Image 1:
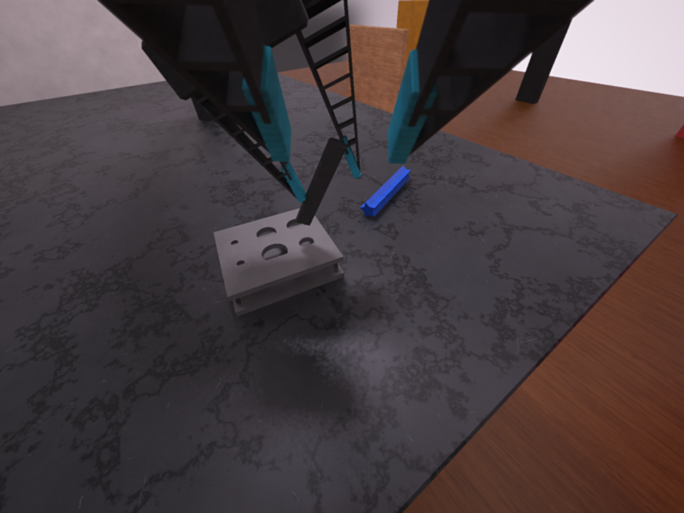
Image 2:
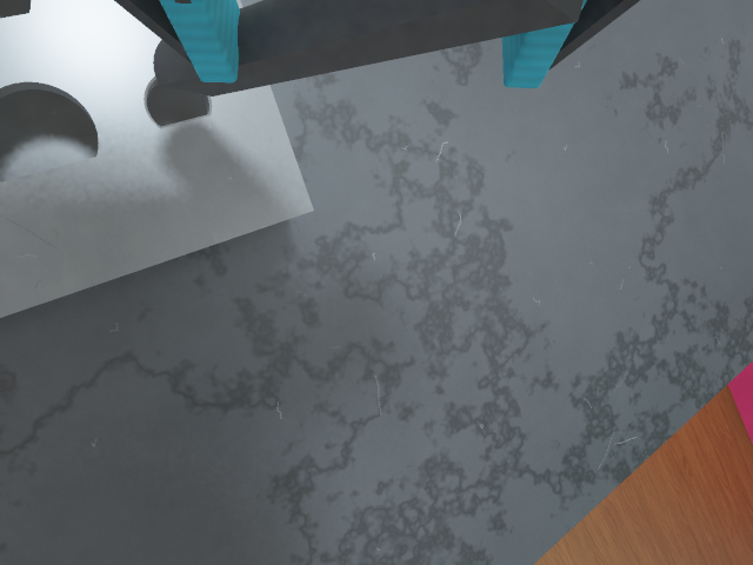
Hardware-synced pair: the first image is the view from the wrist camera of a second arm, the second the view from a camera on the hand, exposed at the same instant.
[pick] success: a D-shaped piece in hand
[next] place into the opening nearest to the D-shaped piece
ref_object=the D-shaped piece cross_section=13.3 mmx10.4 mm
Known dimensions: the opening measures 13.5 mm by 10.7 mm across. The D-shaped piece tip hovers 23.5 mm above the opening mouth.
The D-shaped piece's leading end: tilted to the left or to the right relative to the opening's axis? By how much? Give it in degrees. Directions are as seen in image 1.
left, 25 deg
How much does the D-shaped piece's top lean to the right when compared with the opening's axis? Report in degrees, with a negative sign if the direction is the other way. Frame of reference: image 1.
25
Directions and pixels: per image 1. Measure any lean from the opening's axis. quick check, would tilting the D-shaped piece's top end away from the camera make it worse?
no
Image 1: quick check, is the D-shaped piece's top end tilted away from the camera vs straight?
no
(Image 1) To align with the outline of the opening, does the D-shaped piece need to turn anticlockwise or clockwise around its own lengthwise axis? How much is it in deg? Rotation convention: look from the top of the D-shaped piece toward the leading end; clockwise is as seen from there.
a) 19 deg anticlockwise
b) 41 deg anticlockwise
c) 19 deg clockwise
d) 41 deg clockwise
a
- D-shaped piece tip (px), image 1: (303, 221)
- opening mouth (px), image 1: (306, 241)
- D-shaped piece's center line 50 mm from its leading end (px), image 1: (324, 172)
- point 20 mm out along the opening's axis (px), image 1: (303, 224)
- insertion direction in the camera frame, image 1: [0.03, 0.72, 0.69]
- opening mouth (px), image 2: (178, 102)
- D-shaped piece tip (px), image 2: (187, 70)
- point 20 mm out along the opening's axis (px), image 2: (185, 75)
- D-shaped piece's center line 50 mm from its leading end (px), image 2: (387, 15)
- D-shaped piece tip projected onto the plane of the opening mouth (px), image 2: (178, 103)
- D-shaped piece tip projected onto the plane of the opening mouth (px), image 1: (306, 242)
